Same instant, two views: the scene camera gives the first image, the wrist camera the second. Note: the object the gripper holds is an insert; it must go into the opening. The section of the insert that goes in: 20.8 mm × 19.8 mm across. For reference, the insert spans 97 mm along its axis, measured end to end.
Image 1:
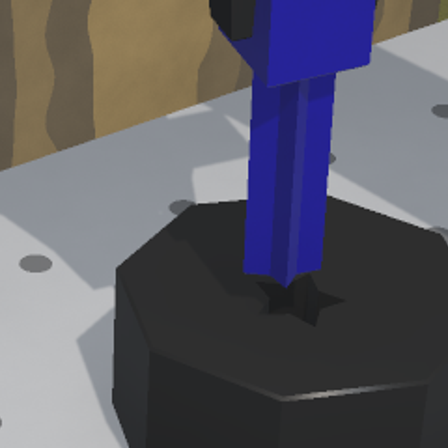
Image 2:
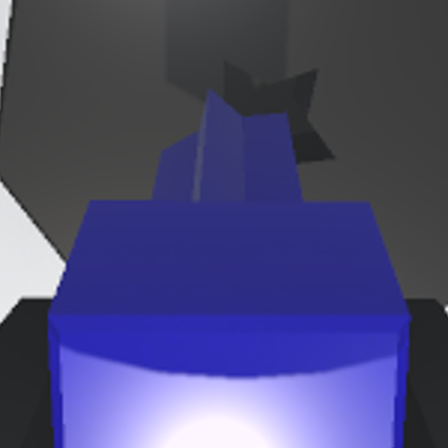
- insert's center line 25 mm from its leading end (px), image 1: (284, 190)
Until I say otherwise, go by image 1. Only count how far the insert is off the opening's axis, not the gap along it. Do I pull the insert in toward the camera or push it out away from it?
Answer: Push it out away from the camera, 4 mm.
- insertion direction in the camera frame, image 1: [-0.07, 0.78, 0.62]
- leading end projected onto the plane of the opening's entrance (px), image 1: (277, 305)
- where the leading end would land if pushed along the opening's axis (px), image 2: (226, 133)
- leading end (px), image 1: (280, 266)
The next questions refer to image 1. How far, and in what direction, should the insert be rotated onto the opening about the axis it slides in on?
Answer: 13 degrees counterclockwise
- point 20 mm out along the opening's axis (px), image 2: (274, 153)
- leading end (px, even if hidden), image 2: (230, 149)
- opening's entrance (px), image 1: (297, 299)
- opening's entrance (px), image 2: (264, 128)
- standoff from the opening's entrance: 13 mm
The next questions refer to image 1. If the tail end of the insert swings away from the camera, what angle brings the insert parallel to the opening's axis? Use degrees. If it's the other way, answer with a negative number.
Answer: 5
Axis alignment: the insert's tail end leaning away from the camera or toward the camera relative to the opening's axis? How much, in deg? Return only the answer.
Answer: toward, 5°
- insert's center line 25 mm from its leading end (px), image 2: (230, 198)
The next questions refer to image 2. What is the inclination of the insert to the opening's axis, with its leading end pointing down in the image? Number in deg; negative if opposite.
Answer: -3
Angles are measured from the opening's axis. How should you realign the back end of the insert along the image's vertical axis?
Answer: Tilt it up
